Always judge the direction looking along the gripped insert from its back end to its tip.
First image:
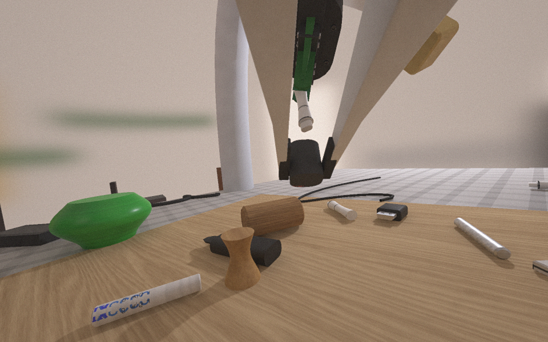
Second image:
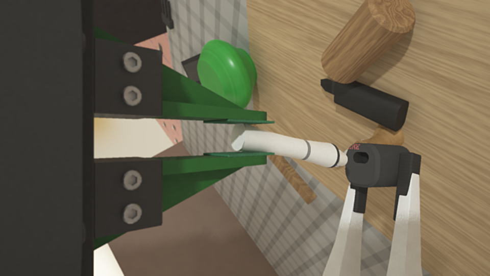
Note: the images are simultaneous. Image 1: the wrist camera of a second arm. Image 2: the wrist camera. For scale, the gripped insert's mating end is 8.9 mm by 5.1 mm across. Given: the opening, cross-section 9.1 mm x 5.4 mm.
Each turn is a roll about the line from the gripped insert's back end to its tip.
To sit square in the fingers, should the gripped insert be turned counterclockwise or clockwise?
Counterclockwise
